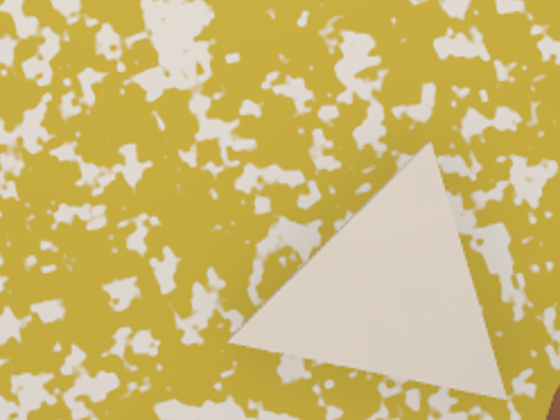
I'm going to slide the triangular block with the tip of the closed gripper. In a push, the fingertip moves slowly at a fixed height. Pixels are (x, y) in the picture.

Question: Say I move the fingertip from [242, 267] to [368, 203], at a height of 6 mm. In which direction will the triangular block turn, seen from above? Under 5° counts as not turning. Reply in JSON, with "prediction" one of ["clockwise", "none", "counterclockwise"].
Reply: {"prediction": "clockwise"}
